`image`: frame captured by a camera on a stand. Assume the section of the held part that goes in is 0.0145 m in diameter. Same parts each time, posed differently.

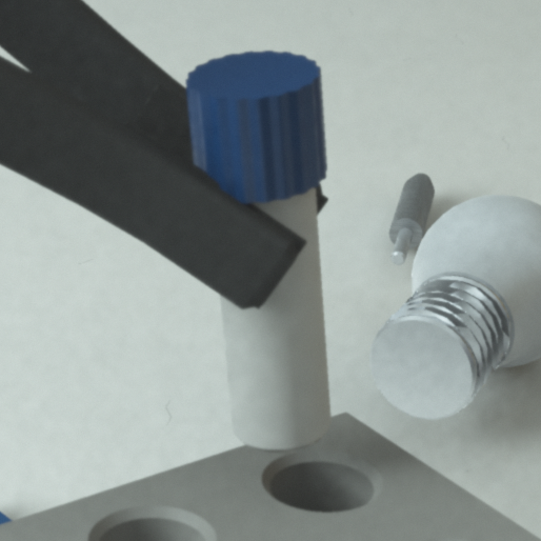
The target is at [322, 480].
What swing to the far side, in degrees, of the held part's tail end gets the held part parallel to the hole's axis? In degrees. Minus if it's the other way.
3
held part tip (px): [282, 428]
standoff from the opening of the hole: 8 mm

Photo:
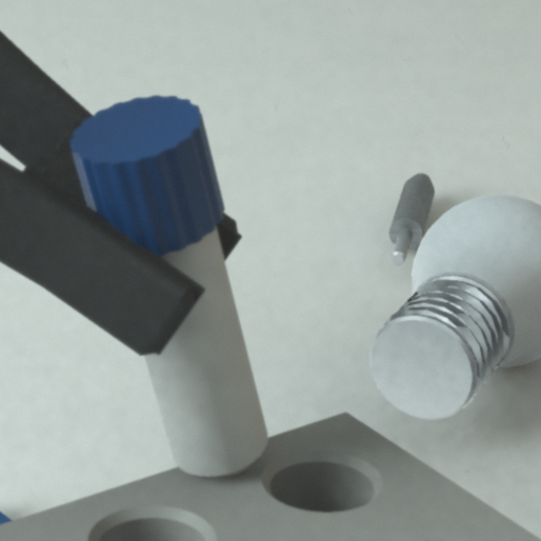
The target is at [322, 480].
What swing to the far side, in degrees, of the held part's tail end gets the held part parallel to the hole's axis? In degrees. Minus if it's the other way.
9
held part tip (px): [221, 450]
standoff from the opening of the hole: 2 mm

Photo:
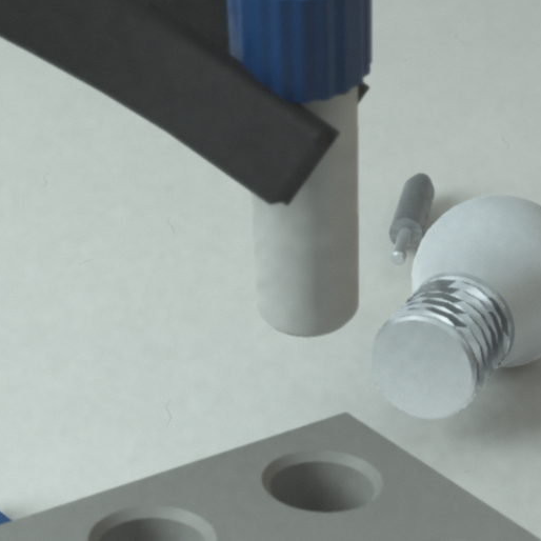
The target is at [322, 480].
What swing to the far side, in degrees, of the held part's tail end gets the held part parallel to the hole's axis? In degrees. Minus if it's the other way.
15
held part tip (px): [307, 307]
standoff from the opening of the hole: 28 mm

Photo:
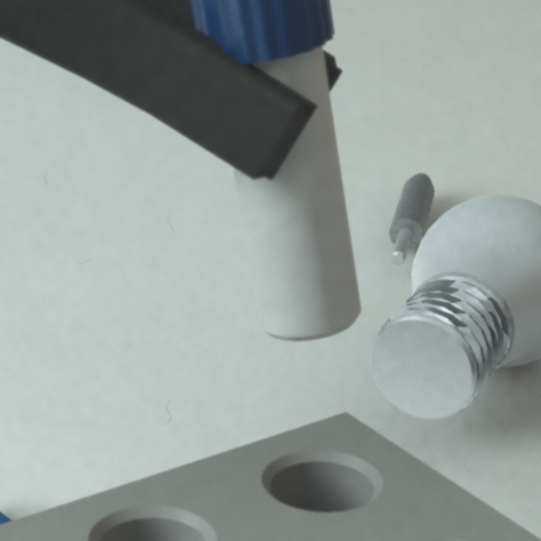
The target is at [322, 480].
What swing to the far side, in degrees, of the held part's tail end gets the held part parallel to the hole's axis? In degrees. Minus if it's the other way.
-2
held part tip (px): [311, 321]
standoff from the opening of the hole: 27 mm

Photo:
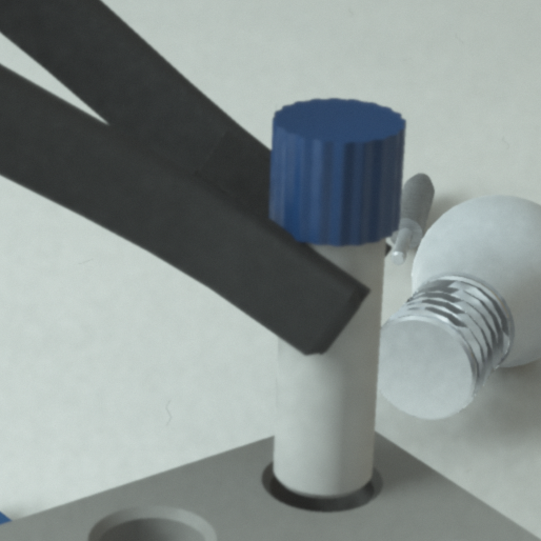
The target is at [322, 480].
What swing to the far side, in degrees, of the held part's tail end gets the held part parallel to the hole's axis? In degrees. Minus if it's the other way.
0
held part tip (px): [322, 475]
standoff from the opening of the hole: 1 mm

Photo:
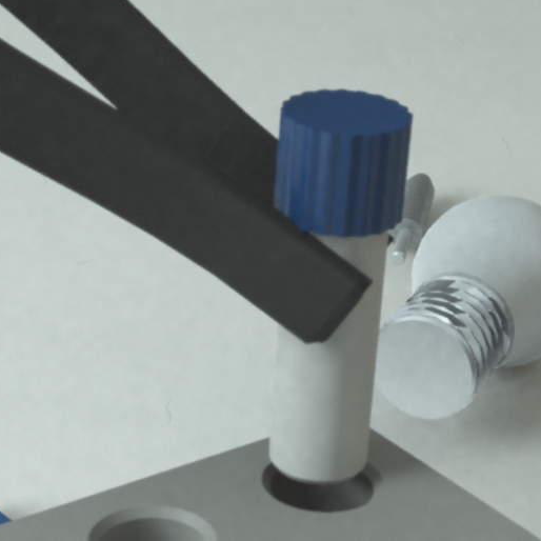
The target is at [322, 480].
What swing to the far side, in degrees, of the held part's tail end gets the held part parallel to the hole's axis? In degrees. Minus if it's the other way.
1
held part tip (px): [317, 461]
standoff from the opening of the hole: 1 mm

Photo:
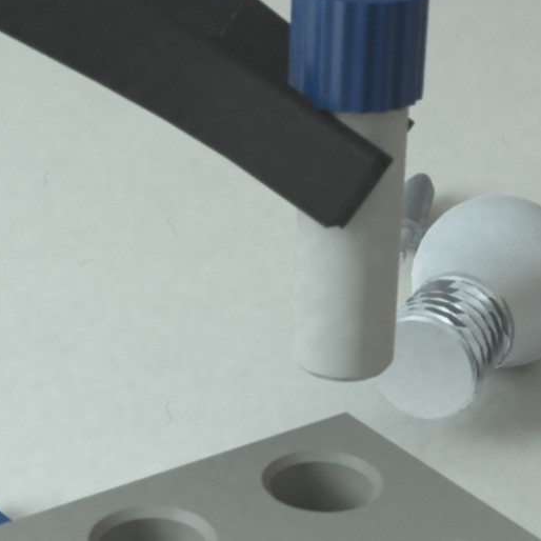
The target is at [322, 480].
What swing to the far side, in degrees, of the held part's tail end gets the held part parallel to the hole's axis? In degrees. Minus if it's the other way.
0
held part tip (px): [342, 360]
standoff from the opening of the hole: 20 mm

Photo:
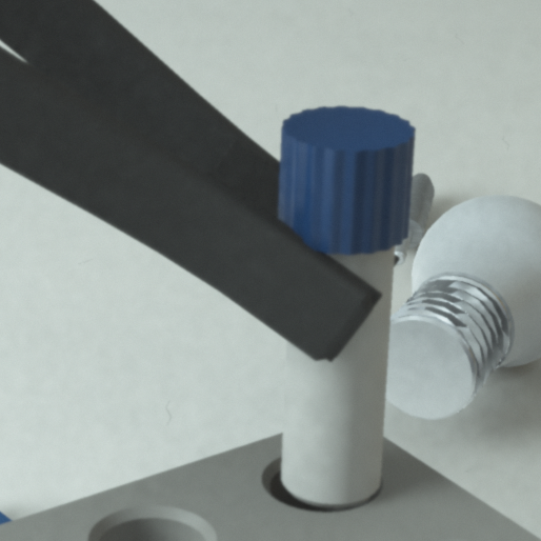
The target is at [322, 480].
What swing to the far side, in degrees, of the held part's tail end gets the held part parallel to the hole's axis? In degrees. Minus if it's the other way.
0
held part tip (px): [330, 484]
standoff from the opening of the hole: 0 mm
